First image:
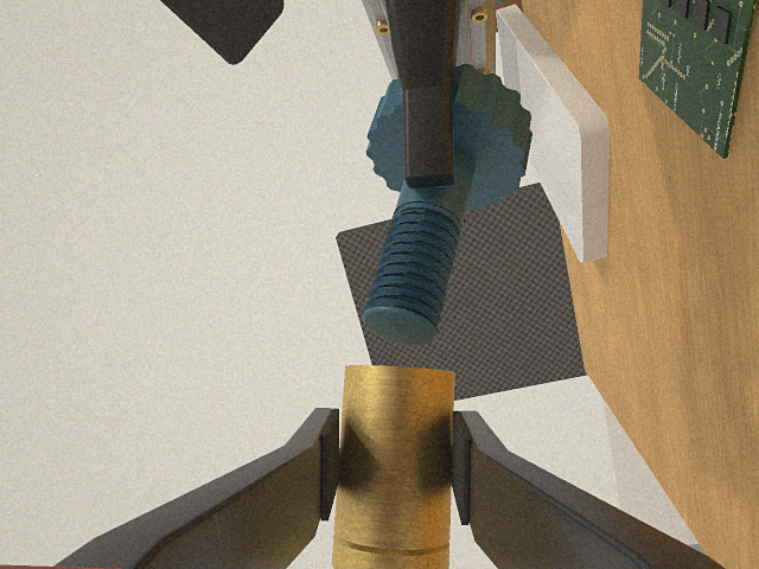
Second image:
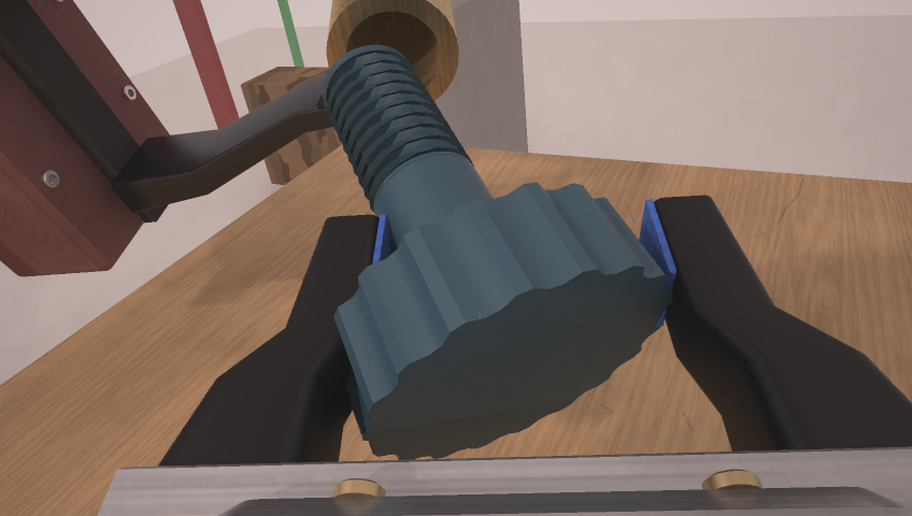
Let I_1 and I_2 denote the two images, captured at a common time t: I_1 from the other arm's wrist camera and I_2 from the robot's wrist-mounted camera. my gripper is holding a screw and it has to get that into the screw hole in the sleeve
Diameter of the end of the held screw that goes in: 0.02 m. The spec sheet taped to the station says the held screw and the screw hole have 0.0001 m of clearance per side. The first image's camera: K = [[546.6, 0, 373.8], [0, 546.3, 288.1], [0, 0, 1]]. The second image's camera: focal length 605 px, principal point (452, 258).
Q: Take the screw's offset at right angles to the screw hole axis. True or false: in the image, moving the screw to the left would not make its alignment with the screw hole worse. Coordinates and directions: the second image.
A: False
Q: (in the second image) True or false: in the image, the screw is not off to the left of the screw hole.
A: False
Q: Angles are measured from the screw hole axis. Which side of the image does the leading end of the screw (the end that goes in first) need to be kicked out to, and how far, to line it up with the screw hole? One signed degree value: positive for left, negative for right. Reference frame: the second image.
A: -19.2°
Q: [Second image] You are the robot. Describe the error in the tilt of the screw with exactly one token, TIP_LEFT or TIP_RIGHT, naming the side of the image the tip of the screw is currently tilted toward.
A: TIP_LEFT
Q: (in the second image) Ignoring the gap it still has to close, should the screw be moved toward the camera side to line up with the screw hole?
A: Yes
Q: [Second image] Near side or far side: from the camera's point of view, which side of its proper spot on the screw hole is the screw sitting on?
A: Far side
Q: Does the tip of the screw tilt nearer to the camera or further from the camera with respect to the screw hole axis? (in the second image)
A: Nearer
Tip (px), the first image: (398, 329)
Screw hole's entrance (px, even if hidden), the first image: (399, 369)
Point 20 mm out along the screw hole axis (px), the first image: (403, 293)
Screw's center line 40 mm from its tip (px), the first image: (432, 204)
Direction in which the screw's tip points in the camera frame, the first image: [-0.26, 0.86, -0.44]
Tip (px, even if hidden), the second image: (367, 85)
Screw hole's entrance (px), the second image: (393, 57)
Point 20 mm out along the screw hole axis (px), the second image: (394, 109)
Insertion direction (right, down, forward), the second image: [-0.08, -0.73, 0.68]
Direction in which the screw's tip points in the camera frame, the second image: [-0.39, -0.74, 0.54]
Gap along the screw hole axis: 10 mm
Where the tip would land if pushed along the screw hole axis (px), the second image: (368, 61)
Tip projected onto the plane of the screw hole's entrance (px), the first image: (396, 368)
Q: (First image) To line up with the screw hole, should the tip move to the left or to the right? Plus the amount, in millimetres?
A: Right, 1 mm
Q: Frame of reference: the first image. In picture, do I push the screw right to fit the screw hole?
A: Yes
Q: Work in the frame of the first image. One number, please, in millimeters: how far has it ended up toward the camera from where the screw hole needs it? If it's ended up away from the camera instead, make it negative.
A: +5 mm
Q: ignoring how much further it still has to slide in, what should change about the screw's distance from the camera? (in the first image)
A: make it farther
